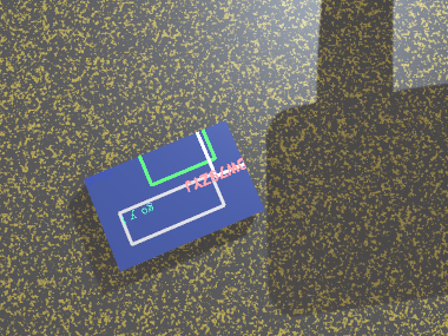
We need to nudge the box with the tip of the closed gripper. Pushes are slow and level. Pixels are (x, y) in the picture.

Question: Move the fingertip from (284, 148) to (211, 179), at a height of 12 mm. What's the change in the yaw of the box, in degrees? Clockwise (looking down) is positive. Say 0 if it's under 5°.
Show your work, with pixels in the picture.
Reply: In the picture, it goes mostly left.
The center of mass is at (173, 195).
The push's line passes through the center of mass.
Pushing left, through the center of mass, slides it with almost no turn.
Answer: 0
